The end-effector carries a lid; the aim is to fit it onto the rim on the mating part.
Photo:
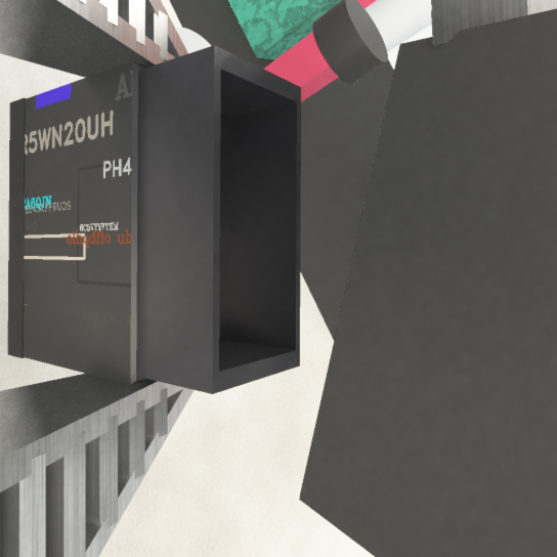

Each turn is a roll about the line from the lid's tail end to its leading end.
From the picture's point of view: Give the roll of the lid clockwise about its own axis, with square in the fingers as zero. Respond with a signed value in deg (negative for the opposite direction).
21

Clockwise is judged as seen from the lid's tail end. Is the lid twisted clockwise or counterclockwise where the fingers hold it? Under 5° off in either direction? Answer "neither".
clockwise

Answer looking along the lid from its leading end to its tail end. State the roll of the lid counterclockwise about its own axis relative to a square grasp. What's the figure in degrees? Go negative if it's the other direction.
21

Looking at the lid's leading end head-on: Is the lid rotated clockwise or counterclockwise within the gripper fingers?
counterclockwise
